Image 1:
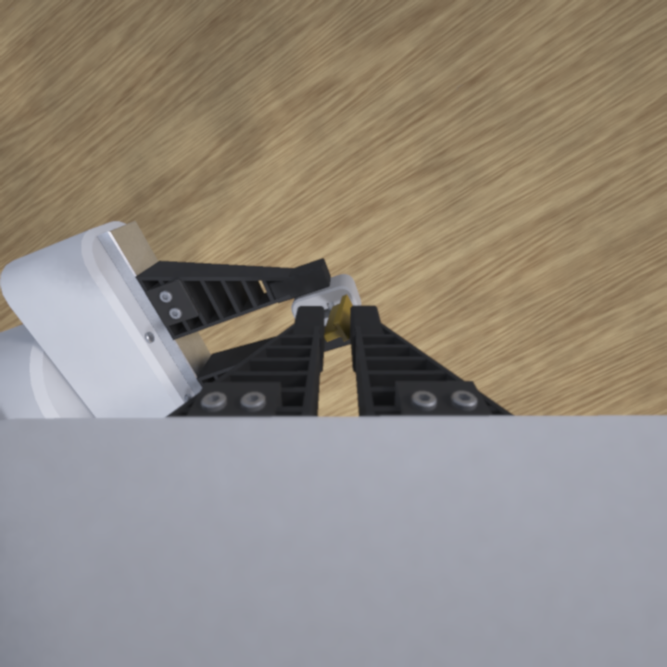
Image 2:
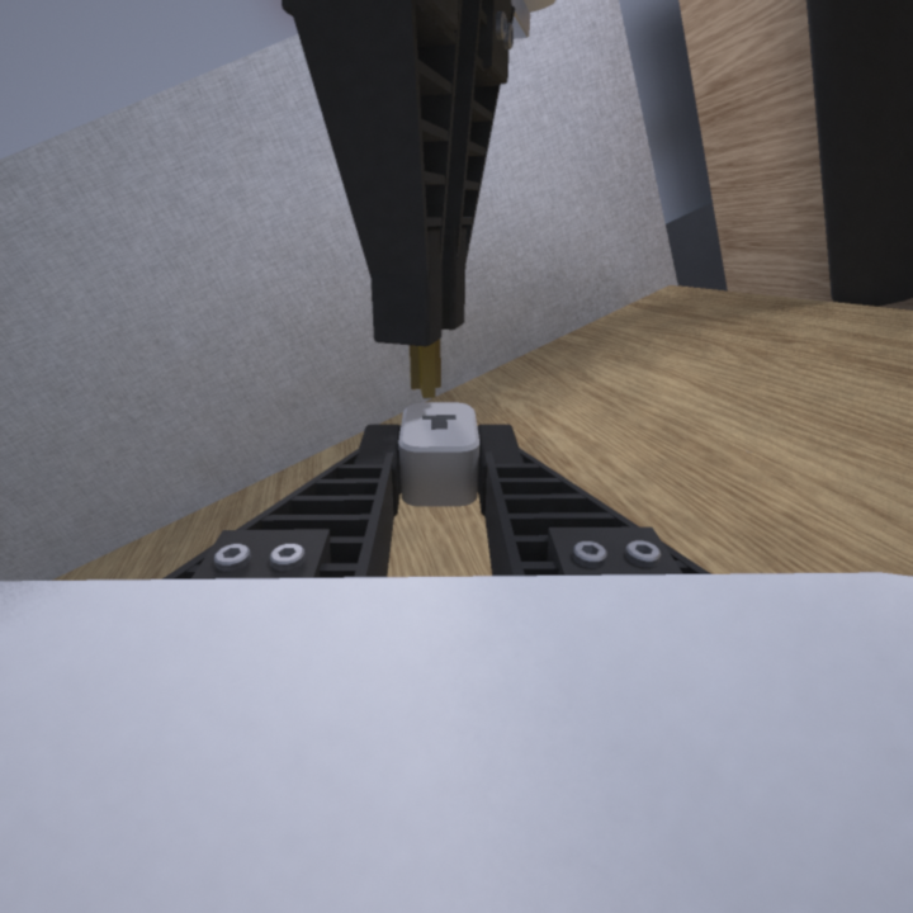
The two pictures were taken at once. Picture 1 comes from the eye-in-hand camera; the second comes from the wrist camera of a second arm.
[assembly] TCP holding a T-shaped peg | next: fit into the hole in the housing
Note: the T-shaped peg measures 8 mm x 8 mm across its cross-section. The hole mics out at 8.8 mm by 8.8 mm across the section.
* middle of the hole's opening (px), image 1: [326, 313]
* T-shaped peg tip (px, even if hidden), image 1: [343, 305]
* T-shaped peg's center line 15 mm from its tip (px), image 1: [337, 322]
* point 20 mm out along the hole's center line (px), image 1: [322, 335]
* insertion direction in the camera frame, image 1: [0.07, -0.45, 0.89]
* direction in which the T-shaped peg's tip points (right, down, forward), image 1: [0.16, -0.47, 0.87]
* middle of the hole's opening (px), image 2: [439, 422]
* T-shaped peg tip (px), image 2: [427, 392]
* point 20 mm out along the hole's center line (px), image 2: [438, 345]
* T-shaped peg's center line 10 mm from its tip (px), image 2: [426, 357]
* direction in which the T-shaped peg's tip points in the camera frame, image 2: [-0.01, 0.84, 0.54]
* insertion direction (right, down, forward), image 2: [-0.01, 0.89, 0.46]
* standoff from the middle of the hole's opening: 4.6 mm
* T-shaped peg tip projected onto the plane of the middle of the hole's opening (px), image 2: [427, 408]
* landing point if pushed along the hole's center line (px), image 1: [343, 301]
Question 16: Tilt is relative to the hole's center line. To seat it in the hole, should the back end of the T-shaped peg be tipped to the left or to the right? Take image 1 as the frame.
right
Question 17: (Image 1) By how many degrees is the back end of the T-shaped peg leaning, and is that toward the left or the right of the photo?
4.5°, toward the left.
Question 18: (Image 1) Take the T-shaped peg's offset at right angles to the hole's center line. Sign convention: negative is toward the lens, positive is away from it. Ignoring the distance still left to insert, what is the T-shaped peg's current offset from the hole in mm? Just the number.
-6.8
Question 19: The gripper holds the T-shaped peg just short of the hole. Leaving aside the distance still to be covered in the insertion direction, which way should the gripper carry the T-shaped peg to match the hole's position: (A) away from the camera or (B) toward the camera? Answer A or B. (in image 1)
A
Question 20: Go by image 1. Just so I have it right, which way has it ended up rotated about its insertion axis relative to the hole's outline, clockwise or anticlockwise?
Anticlockwise
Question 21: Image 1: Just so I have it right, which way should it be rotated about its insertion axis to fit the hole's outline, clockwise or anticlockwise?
Clockwise
